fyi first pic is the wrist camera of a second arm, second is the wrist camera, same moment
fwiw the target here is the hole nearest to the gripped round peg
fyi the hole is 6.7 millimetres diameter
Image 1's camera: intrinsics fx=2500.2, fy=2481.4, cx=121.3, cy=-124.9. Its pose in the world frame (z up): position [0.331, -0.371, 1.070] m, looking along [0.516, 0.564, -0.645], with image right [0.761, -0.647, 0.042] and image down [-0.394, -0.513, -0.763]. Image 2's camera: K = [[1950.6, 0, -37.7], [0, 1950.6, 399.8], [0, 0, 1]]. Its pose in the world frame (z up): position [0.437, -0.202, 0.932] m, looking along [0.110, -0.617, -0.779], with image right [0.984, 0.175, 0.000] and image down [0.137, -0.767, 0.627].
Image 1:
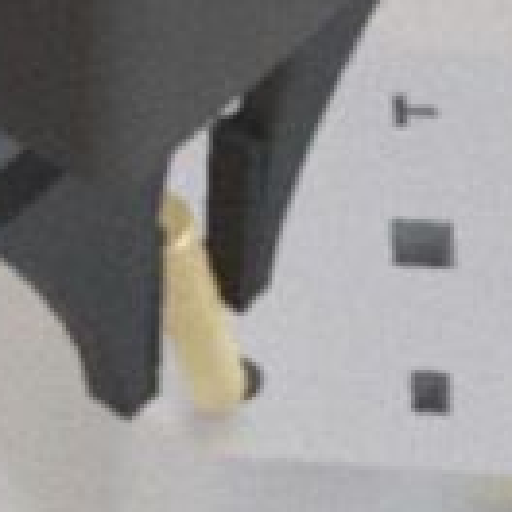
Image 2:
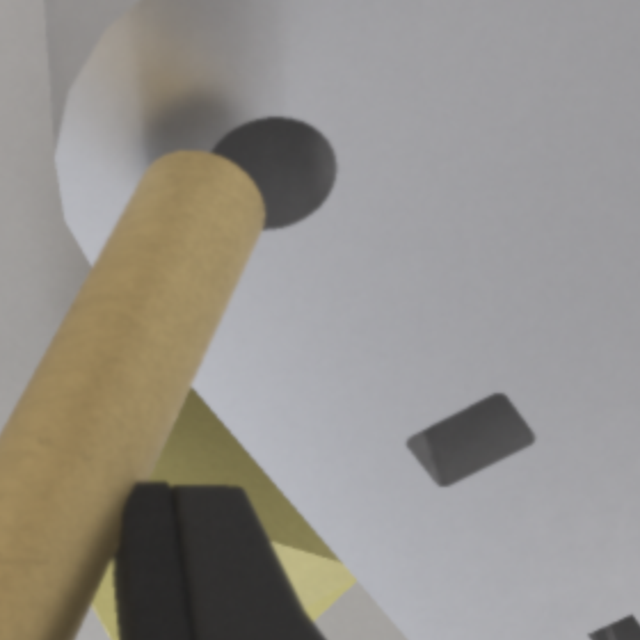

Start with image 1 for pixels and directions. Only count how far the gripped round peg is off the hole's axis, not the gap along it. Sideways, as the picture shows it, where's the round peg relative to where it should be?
Too far left
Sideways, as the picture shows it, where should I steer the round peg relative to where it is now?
Further right
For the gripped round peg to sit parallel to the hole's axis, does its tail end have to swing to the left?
No
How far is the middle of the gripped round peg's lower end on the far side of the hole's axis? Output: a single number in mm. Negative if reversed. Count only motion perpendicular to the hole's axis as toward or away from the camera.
-3.1
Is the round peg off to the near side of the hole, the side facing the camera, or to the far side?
near
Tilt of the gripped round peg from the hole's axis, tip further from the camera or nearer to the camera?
Further
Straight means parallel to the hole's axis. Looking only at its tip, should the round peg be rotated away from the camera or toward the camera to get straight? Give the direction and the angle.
Toward the camera, 20°
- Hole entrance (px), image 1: [234, 378]
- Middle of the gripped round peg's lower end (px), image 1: [216, 384]
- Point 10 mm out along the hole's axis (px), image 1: [241, 321]
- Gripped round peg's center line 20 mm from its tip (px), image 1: [192, 318]
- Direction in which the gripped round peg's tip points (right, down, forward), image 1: [0.15, 0.52, 0.84]
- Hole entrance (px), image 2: [269, 174]
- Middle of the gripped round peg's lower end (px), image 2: [202, 203]
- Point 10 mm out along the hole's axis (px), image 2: [296, 290]
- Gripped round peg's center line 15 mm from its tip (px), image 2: [107, 391]
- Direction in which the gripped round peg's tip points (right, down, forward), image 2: [0.36, -0.62, 0.69]
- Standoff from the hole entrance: 2.5 mm
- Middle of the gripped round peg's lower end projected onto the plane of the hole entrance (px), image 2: [197, 176]
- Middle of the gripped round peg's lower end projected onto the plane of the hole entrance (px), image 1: [215, 399]
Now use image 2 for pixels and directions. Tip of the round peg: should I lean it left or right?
Left.
